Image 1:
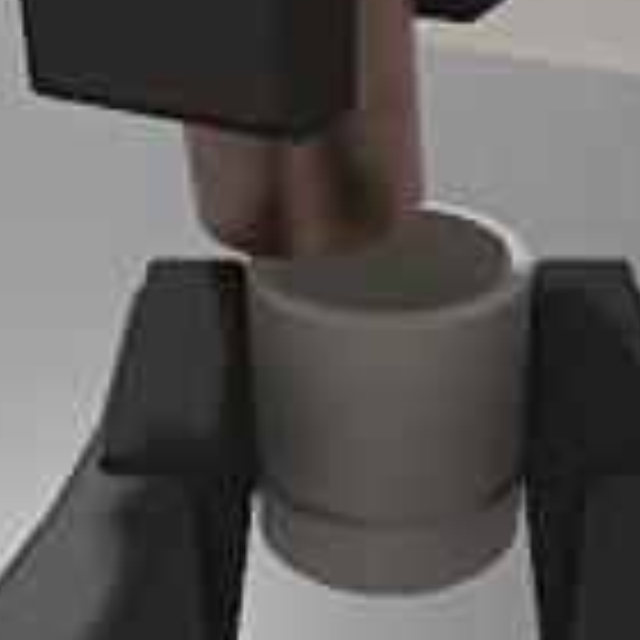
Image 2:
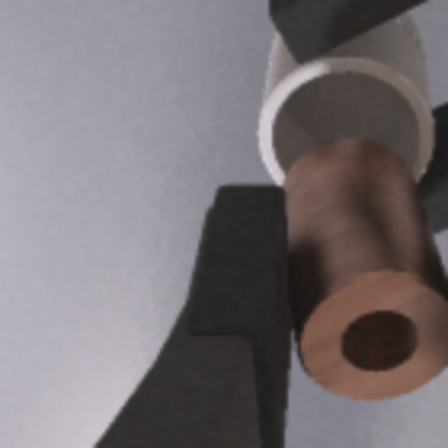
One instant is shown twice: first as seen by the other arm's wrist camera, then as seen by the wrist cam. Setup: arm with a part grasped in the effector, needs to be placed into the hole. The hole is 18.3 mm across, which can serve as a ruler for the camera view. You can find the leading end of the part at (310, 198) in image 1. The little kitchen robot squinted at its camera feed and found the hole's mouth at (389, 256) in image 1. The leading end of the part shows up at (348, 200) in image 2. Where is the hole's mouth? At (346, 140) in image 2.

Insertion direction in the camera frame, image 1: [0.01, 0.86, 0.50]
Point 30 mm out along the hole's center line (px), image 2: (342, 283)
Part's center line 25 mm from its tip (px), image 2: (377, 328)
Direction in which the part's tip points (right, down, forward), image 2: [-0.12, -0.58, 0.81]
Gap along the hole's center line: 4 mm
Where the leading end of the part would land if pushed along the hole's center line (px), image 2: (348, 185)
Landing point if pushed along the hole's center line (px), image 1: (312, 241)
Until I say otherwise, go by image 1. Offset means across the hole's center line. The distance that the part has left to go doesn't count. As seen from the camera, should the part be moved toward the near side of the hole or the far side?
near
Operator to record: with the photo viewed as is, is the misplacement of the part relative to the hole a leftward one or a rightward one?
Leftward
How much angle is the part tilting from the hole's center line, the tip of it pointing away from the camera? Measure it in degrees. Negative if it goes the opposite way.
+6
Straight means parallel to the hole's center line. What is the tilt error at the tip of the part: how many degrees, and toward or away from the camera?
6° away from the camera
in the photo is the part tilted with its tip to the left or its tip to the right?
right
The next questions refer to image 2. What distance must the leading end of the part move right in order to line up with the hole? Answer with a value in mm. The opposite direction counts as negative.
0
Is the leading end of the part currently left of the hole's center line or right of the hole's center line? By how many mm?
0 mm
